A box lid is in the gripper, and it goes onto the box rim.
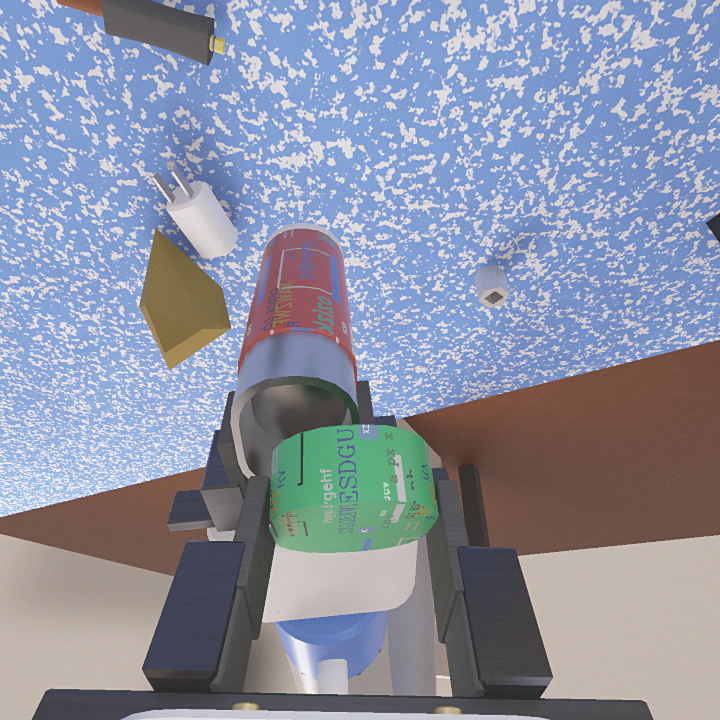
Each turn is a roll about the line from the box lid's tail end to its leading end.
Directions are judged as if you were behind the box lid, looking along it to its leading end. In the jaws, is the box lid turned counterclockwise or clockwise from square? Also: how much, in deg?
Clockwise, 2°
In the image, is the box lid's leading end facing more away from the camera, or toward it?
Away
